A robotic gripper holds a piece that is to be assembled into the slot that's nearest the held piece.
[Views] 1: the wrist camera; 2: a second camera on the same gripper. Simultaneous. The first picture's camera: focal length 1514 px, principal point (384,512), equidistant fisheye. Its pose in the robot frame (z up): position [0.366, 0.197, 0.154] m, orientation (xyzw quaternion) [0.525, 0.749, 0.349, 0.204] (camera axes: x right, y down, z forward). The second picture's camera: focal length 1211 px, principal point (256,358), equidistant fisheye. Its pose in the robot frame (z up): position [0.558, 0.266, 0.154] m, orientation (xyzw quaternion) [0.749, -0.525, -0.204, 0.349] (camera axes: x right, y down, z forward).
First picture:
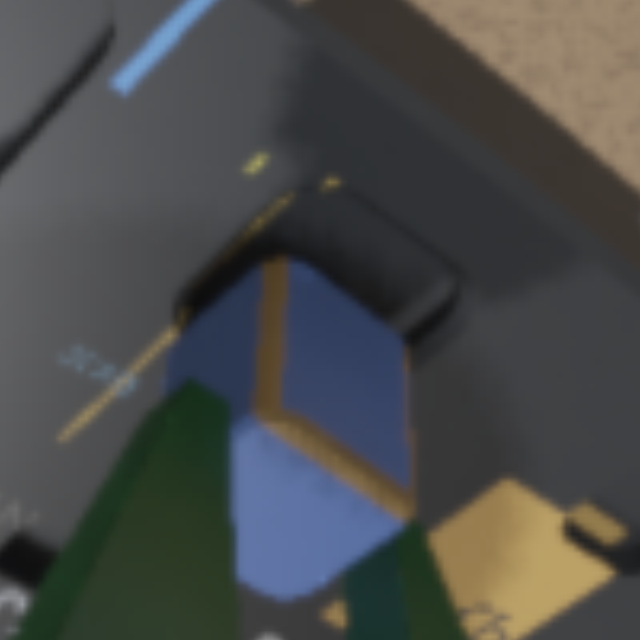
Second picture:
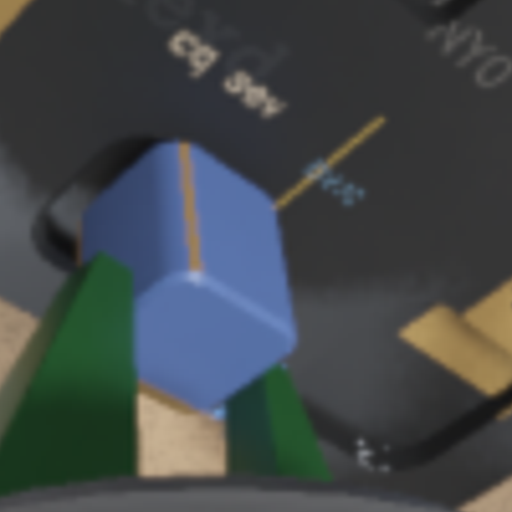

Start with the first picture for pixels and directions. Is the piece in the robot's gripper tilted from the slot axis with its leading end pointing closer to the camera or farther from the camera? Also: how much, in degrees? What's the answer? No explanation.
2° farther
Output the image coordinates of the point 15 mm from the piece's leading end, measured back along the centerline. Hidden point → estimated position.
(283,451)
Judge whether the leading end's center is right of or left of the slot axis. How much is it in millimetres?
4 mm left
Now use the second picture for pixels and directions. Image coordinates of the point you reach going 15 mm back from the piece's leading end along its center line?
(184,298)
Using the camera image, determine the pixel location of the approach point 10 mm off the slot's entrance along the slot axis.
(148,284)
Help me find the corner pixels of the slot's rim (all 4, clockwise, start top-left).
(24,239), (136,130), (274,222), (159,318)
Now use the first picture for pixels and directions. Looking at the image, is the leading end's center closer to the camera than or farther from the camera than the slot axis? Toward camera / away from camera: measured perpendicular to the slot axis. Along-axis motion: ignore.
Farther
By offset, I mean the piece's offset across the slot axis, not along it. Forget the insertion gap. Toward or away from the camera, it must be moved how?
Toward the camera
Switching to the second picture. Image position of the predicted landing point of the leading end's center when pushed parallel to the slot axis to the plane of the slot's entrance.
(177,204)
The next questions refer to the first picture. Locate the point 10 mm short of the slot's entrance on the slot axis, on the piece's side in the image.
(327,375)
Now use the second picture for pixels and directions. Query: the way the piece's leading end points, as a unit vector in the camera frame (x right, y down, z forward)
[-0.10, -0.76, 0.64]
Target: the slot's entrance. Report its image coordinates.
(148,230)
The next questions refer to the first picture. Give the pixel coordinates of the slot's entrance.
(323,309)
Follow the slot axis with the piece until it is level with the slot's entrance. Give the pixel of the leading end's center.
(287,342)
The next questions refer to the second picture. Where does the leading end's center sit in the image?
(177,212)
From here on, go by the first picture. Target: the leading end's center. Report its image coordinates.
(287,352)
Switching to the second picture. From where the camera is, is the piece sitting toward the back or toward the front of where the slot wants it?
front
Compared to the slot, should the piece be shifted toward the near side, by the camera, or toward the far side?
Toward the far side, 4 mm.
